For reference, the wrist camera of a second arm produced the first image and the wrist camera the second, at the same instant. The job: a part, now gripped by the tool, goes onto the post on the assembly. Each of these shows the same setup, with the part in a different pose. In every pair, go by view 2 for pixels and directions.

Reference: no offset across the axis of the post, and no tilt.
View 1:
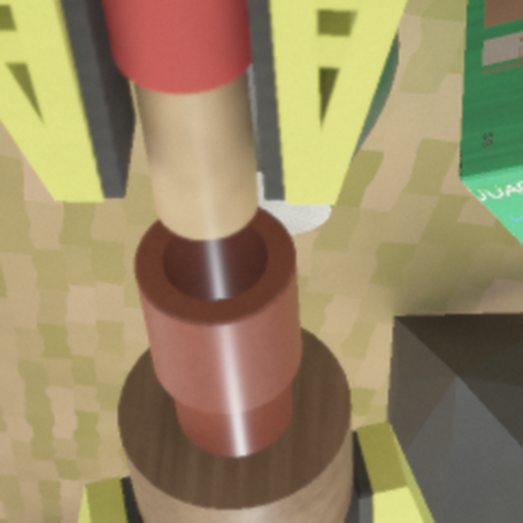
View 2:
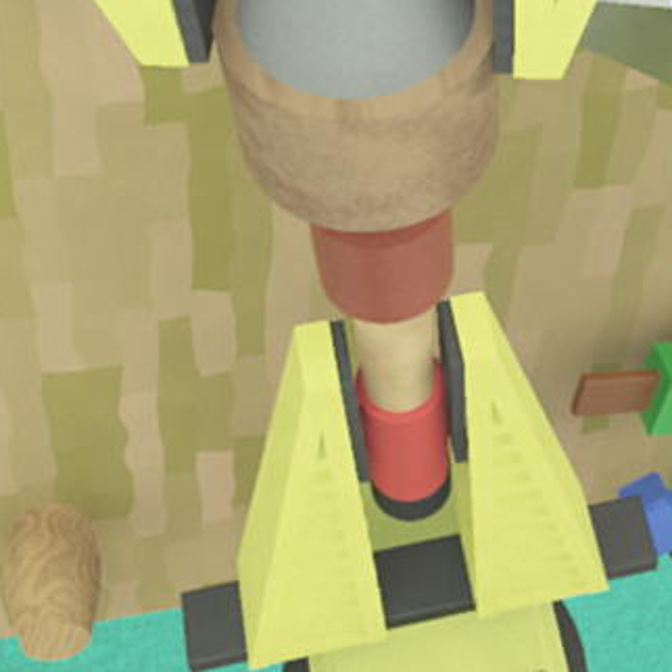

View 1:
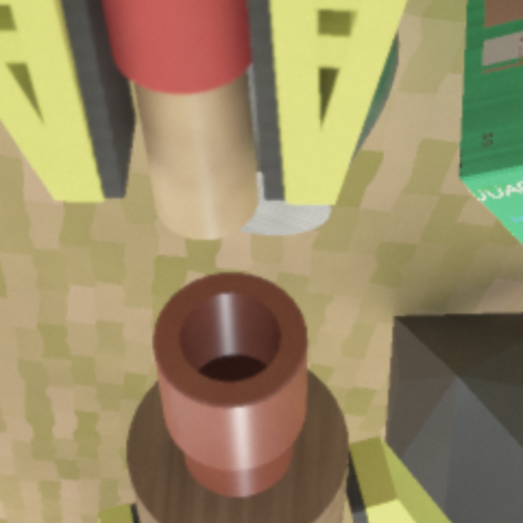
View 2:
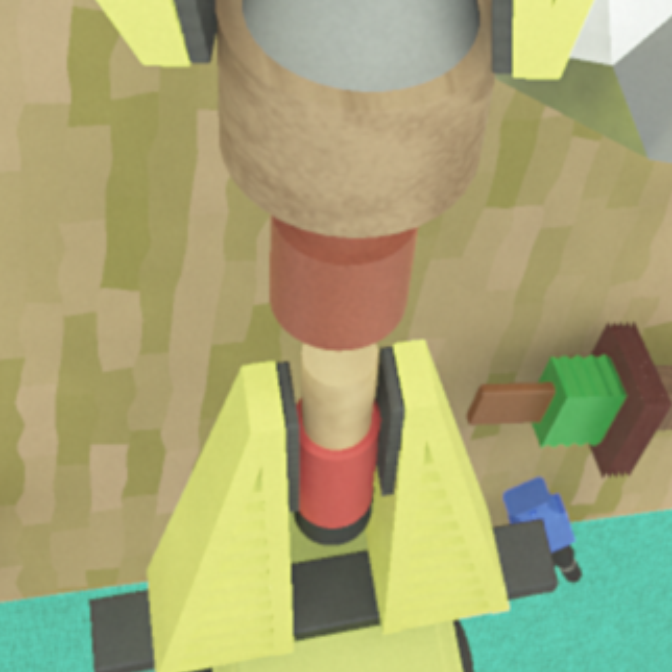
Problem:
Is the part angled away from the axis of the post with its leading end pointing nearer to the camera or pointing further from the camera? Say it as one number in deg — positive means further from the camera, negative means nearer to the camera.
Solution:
-6.8
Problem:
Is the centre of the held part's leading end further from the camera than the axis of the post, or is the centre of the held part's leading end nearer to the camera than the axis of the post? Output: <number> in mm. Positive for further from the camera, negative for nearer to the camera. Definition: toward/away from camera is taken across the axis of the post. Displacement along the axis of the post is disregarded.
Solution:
-2.5
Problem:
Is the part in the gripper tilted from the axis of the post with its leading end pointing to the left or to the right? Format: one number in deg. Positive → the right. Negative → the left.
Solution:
-1.4
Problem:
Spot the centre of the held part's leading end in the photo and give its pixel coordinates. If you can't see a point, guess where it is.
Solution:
[338, 295]
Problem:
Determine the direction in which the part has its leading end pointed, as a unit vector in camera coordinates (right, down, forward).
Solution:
[-0.16, 0.64, 0.75]

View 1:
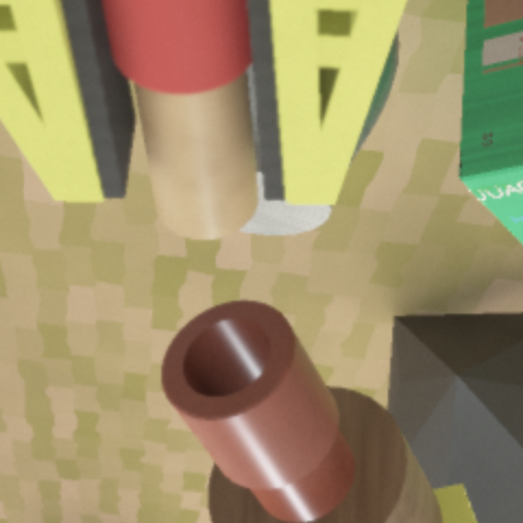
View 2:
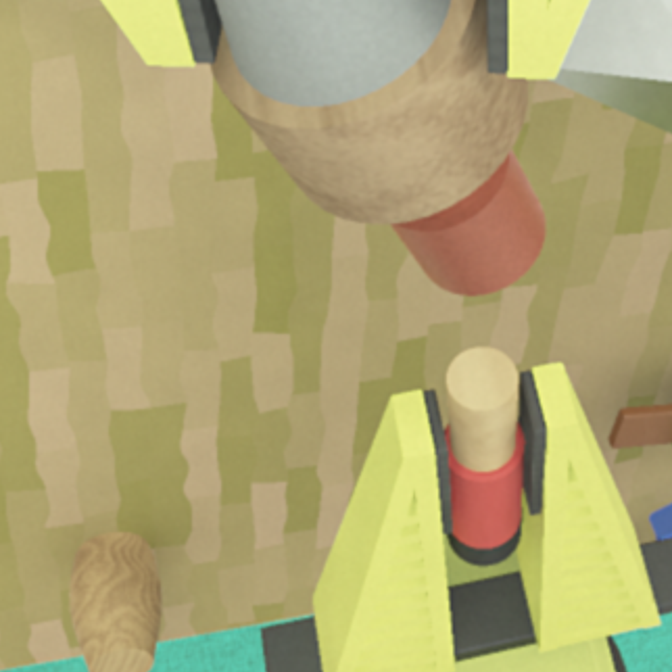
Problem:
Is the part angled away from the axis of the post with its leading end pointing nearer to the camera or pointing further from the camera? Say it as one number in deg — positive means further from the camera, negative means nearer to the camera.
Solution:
+3.8
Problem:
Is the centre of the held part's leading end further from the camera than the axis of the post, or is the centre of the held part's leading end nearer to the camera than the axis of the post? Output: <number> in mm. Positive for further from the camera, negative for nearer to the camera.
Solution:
+3.0
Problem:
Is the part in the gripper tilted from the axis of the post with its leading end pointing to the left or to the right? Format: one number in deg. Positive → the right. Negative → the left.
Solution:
+16.5
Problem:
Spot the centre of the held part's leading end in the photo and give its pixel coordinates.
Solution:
[481, 236]
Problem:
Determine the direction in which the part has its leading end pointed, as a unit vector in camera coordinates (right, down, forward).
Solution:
[0.24, 0.49, 0.84]

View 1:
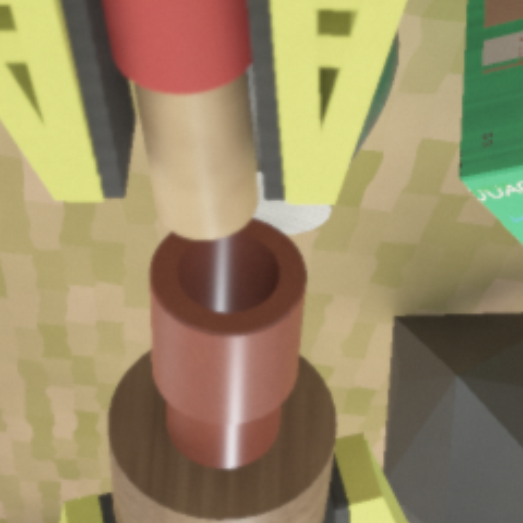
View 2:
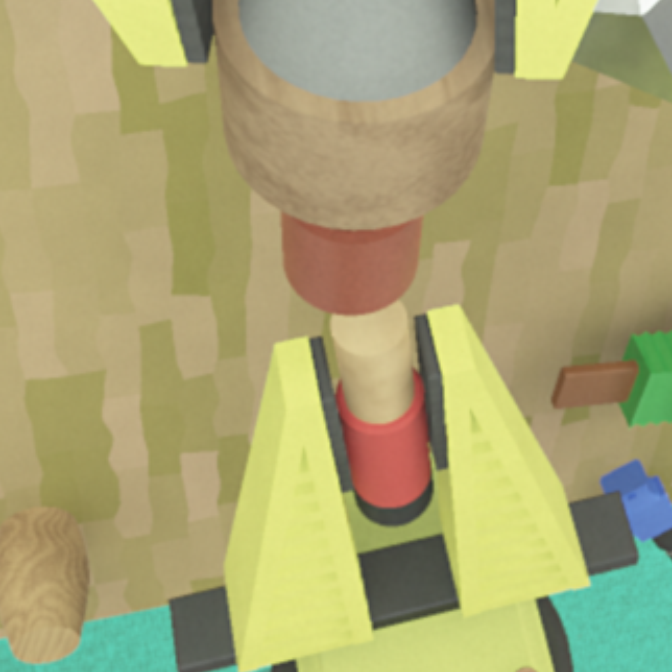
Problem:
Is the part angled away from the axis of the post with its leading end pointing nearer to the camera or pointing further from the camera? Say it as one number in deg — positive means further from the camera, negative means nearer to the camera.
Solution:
+1.6
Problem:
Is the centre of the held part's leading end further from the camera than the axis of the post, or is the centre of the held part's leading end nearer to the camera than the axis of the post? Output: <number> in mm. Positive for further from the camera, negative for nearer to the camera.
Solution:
+1.6
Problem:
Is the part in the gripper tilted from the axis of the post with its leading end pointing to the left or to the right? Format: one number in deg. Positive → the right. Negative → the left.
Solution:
-5.5
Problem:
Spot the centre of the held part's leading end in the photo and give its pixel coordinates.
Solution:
[350, 257]
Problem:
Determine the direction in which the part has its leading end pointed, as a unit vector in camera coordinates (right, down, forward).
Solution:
[-0.14, 0.55, 0.83]

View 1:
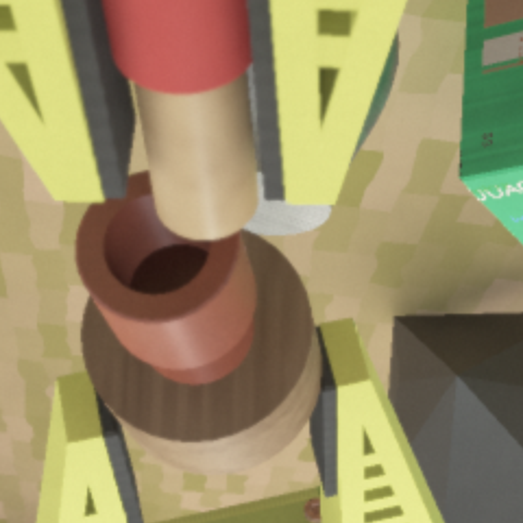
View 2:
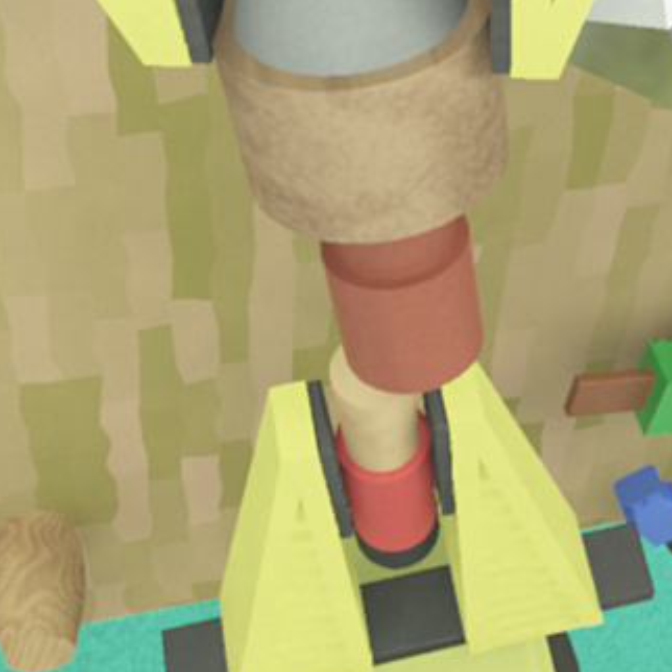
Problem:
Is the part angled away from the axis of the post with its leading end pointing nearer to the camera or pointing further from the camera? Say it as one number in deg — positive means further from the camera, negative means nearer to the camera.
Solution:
-17.4
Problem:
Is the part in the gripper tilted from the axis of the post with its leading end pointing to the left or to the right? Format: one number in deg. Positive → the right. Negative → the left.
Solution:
+2.7
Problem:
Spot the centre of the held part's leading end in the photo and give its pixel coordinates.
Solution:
[414, 342]
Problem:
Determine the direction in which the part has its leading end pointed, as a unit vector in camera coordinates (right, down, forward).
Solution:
[0.06, 0.76, 0.65]
